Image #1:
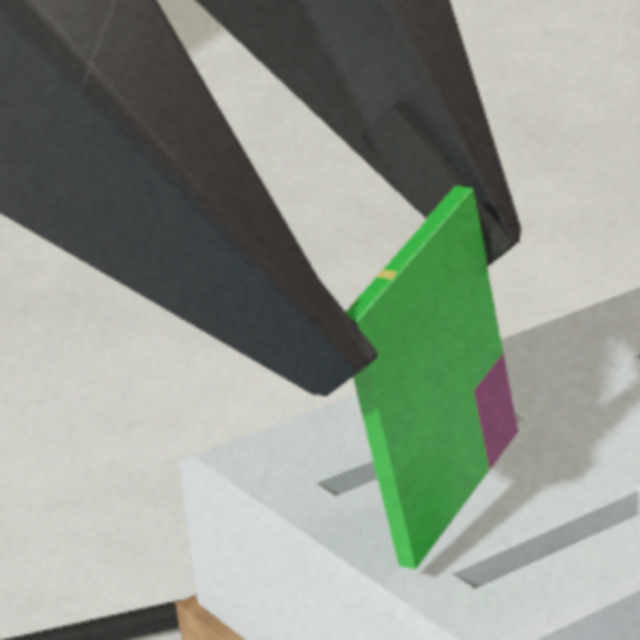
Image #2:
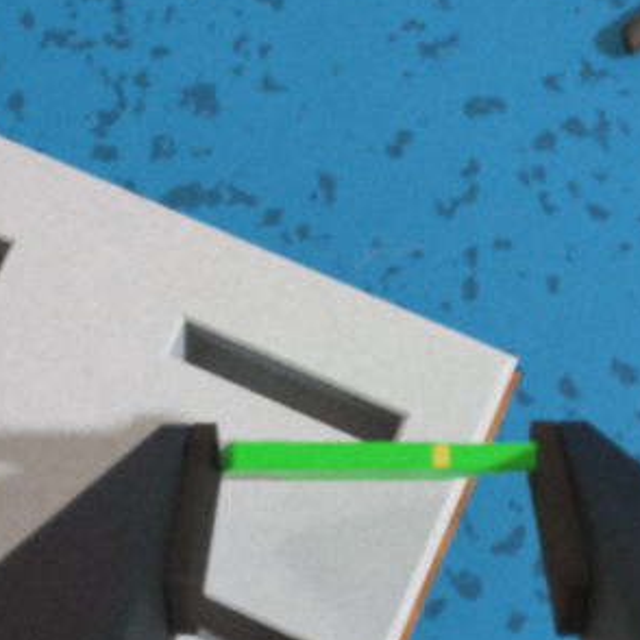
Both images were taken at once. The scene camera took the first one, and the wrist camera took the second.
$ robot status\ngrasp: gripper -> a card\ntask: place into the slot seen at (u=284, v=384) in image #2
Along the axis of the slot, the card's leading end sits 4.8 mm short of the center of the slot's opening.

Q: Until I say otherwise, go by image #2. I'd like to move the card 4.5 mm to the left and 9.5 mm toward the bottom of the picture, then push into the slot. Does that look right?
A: No. That move goes the wrong way. Swing the card's back end 11° to the left, pivoting on its bottom. Turn it 24° clockwise, as seen from its back end. Shift the card 4.5 mm to the left and 9.5 mm toward the top of the picture. Then guide it straight in.
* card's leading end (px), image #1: x=460, y=498
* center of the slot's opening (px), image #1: x=559, y=534
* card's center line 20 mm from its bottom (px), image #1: x=428, y=348
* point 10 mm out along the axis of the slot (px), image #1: x=556, y=454
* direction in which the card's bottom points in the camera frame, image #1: [0.10, 0.75, 0.65]
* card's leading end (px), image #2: x=325, y=470
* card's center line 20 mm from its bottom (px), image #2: x=359, y=462
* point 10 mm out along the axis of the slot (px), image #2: x=277, y=371
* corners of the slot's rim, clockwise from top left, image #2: x=183, y=318, x=403, y=415, x=388, y=452, x=167, y=353
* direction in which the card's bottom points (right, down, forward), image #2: [-0.13, 0.17, 0.98]
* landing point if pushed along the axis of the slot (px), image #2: x=326, y=473
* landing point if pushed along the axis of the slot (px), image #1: x=463, y=536
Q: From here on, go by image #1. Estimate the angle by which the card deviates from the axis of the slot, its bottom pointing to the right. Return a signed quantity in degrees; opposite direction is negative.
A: +6
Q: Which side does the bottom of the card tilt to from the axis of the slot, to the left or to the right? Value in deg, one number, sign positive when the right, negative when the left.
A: +6
